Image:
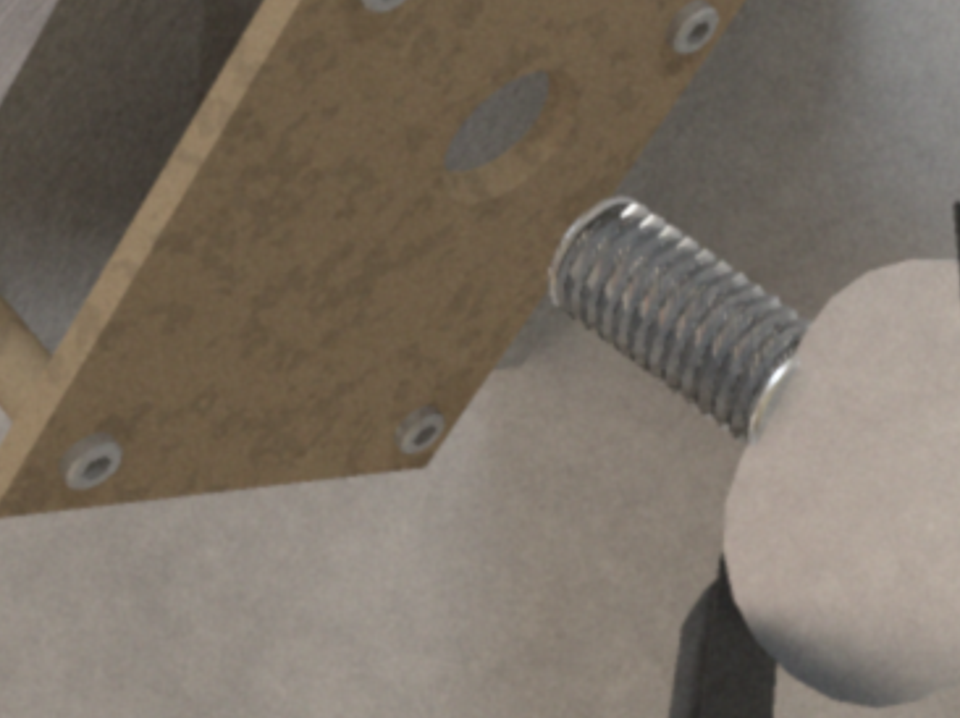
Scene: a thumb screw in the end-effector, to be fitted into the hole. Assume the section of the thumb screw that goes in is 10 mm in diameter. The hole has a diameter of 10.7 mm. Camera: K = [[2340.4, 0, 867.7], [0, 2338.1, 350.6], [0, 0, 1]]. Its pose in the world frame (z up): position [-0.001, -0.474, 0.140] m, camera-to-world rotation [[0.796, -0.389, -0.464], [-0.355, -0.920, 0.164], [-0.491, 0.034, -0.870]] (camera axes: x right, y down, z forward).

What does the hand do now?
Tilt the thumb screw's back end 9° to the left and 3° away from the viewer, pivoting on its tip. Move the thumb screw 1.5 mm to the right and 1.4 mm toward the viewer. Then push it straight in.

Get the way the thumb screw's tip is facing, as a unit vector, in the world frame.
[-0.58, 0.82, 0.01]

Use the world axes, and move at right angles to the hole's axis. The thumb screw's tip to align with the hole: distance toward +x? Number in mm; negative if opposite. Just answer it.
1.8
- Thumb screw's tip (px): (592, 250)
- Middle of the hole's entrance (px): (511, 136)
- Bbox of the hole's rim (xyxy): [452, 80, 568, 191]
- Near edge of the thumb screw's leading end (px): (567, 226)
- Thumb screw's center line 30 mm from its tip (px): (904, 474)
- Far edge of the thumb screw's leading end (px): (615, 273)
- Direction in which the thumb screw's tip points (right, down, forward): [-0.76, -0.53, 0.39]
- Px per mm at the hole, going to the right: 13.5
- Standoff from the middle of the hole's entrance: 10.7 mm
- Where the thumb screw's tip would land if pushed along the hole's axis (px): (503, 158)
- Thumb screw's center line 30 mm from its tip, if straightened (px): (863, 532)
